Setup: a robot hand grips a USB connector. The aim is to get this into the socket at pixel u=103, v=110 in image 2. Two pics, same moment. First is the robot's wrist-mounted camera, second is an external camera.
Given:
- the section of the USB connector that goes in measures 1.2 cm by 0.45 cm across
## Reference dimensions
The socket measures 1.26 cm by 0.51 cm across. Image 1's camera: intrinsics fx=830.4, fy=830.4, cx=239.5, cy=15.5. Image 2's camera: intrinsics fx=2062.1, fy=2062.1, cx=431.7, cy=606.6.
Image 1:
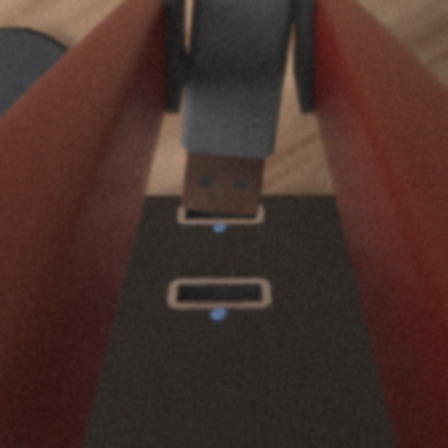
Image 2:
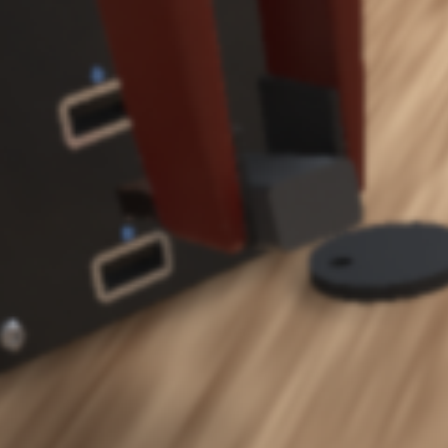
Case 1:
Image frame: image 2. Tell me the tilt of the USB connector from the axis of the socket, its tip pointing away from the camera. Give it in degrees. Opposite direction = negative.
10.0
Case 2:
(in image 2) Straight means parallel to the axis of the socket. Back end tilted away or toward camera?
toward
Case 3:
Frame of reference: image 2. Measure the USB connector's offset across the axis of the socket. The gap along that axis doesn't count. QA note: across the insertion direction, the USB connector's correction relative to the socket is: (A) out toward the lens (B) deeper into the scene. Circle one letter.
A
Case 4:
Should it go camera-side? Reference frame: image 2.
Yes.
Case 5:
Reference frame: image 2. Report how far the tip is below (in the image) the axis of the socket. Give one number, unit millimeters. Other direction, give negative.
9.4
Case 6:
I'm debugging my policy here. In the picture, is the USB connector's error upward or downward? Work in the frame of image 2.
Downward
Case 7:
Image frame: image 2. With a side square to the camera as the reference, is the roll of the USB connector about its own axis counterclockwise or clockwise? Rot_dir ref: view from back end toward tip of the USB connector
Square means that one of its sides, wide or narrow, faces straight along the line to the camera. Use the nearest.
Counterclockwise
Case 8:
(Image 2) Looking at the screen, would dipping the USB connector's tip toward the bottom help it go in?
No
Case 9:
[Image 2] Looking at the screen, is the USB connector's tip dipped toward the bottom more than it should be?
Yes
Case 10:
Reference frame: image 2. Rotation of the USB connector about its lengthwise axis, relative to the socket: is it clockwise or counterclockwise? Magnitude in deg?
Clockwise, 0.9°
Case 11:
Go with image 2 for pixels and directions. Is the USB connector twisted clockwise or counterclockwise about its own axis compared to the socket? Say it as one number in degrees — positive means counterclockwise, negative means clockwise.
-0.9
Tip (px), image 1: (219, 204)
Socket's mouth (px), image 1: (219, 293)
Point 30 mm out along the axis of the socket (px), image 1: (218, 99)
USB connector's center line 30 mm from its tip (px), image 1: (239, 31)
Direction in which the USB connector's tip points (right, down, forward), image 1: [-0.10, 0.91, 0.41]
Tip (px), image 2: (152, 190)
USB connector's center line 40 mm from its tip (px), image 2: (302, 203)
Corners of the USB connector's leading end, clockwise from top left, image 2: (114, 187), (182, 164), (189, 193), (122, 217)
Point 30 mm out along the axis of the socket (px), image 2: (234, 143)
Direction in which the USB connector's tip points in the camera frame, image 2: [-0.61, -0.20, 0.77]
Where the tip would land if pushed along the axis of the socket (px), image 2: (116, 180)
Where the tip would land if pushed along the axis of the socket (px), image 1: (220, 254)
